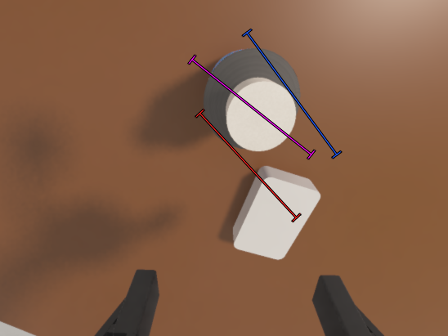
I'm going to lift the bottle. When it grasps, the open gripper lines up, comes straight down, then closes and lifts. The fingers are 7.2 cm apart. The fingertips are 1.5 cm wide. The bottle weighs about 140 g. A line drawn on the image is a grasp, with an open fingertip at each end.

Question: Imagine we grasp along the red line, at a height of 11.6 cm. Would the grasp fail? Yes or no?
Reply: Yes
